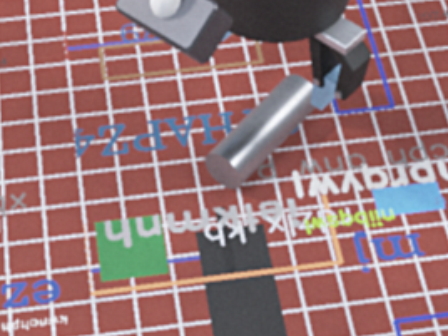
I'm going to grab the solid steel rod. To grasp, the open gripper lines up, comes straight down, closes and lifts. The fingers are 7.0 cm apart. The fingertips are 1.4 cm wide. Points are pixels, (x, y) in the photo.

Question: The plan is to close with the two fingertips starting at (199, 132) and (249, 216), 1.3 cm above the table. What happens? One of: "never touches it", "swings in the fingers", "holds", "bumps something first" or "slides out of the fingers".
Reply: slides out of the fingers
